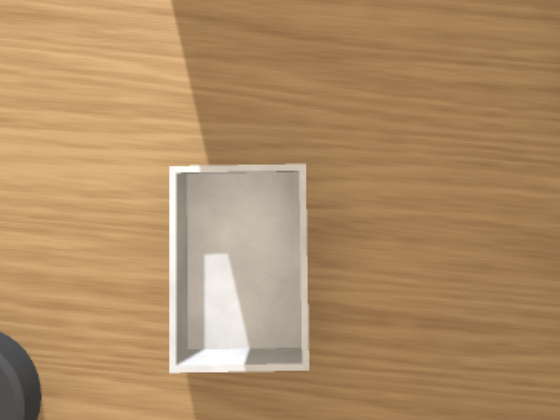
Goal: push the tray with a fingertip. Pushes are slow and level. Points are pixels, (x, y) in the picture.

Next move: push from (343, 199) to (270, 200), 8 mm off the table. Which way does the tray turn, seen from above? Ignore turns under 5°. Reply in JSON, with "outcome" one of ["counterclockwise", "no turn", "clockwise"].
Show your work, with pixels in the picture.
In the picture, it goes mostly left.
The center of mass is at (242, 261).
The push's line passes above the center of mass.
Pushing left, above the center of mass, turns it counterclockwise.
Answer: {"outcome": "counterclockwise"}
